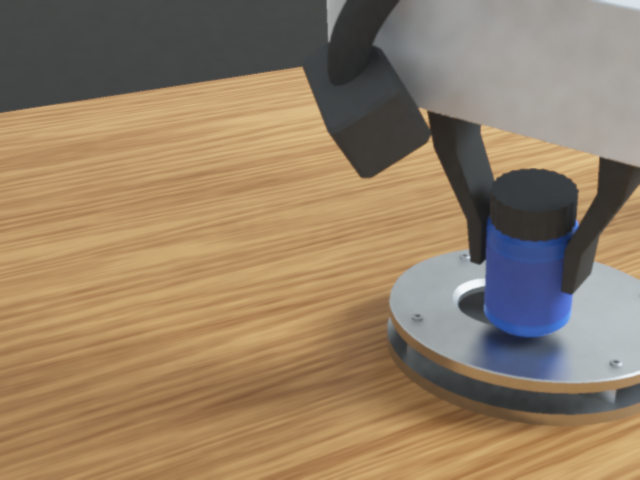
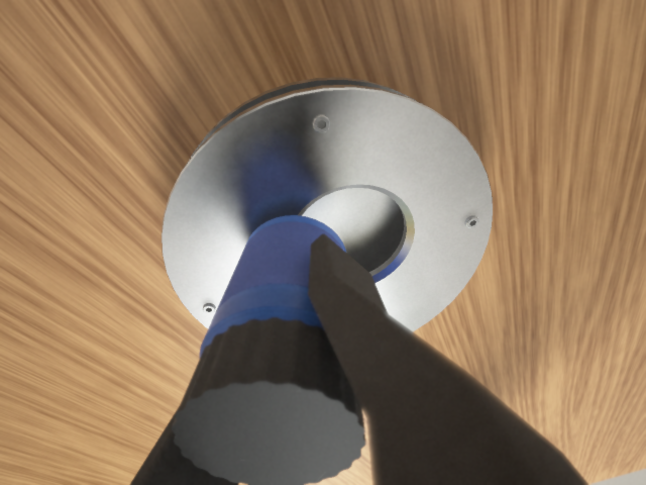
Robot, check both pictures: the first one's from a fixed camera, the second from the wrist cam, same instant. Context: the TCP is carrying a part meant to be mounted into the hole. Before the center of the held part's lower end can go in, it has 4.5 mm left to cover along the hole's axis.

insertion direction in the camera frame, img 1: [-0.05, 0.91, 0.41]
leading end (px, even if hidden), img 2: [296, 259]
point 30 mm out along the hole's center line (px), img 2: [376, 314]
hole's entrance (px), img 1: [508, 302]
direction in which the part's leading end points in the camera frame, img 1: [0.04, 0.84, 0.54]
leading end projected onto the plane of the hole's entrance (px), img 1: [525, 325]
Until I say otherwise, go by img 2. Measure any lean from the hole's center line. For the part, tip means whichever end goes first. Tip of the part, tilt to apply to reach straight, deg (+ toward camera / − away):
8°
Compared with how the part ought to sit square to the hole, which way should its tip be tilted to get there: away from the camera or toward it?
Toward it
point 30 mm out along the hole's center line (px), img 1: [516, 231]
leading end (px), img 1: [527, 314]
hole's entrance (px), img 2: [351, 244]
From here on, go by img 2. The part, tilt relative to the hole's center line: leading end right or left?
right
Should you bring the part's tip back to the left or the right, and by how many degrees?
The left, 6°
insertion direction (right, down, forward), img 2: [-0.13, -0.58, 0.80]
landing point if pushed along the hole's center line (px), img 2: [295, 250]
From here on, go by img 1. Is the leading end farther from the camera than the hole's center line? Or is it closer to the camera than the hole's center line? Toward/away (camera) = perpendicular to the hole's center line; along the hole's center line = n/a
closer
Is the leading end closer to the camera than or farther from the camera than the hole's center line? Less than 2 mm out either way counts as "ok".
closer
